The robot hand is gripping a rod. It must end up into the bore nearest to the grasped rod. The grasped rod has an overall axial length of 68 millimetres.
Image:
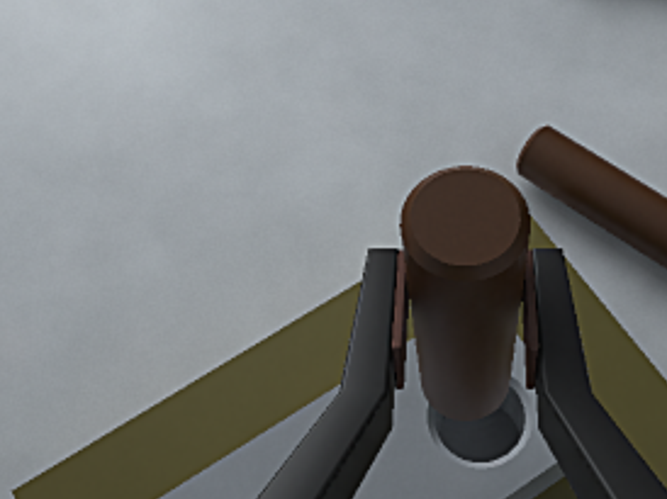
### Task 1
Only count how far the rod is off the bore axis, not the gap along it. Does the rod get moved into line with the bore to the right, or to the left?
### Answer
right
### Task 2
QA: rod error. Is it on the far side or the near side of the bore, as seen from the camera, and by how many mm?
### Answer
Far side, 1.5 mm
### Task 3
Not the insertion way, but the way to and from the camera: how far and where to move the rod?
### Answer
1.5 mm closer to the camera
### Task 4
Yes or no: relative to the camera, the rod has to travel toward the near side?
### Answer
Yes
